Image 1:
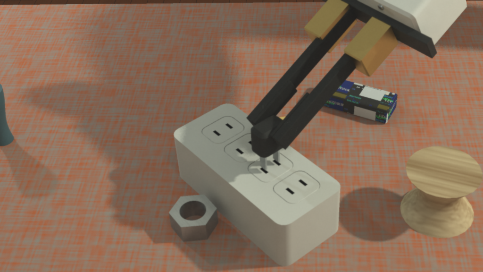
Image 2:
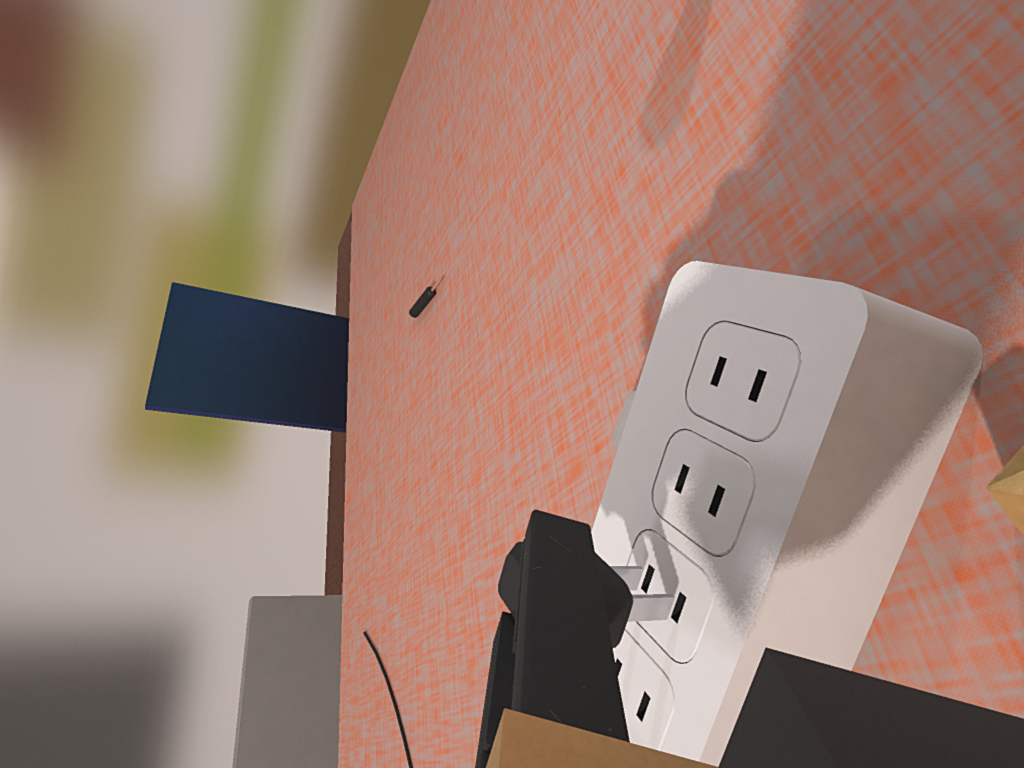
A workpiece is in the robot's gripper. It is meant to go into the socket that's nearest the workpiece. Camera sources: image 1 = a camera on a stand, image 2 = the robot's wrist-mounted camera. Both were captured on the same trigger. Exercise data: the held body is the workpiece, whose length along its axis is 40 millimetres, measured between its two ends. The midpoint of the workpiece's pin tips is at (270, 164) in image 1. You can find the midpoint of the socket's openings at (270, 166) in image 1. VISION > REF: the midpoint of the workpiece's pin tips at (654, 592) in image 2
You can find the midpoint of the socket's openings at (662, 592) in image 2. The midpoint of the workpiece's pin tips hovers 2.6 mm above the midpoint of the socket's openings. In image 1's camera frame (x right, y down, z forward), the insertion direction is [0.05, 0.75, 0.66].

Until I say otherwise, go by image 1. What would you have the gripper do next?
It's lined up and straight, so slide it straight in.
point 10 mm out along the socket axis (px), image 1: (270, 156)
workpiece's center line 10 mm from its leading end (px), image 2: (623, 592)
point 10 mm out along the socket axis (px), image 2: (632, 593)
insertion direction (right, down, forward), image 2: [0.87, 0.15, 0.47]
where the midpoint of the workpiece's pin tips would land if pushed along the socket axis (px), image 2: (662, 591)
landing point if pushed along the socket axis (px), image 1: (270, 166)
